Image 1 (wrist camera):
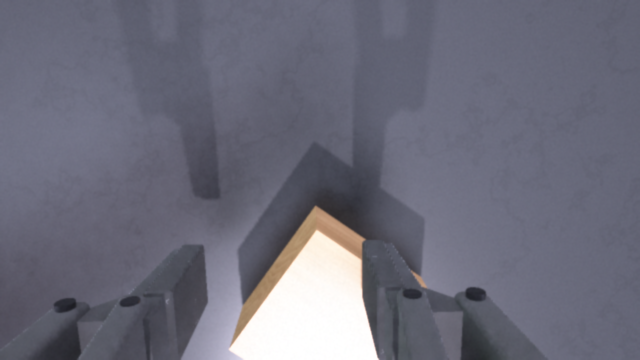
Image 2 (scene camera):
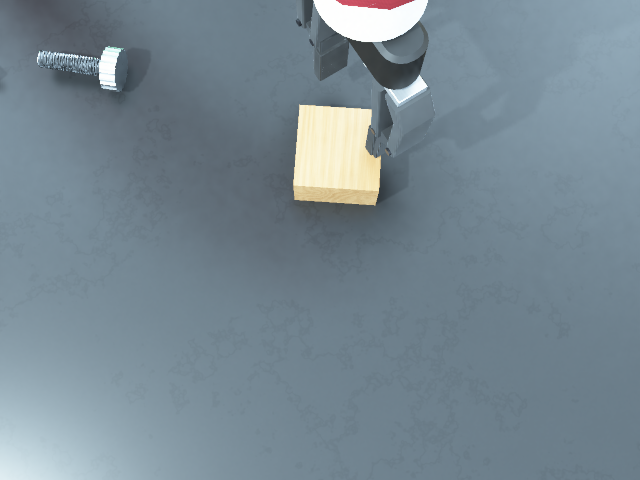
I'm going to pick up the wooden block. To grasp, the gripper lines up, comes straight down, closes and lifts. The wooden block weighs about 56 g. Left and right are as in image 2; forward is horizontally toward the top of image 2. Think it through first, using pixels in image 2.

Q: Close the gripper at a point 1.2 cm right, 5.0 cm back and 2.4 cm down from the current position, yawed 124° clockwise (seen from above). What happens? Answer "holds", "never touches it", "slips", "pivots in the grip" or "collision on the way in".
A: Open fingertips: [333, 190] and [413, 193]
Their height above the table: 1.0 cm
Way in: a finger hits the wooden block at [333, 188].
Answer: collision on the way in
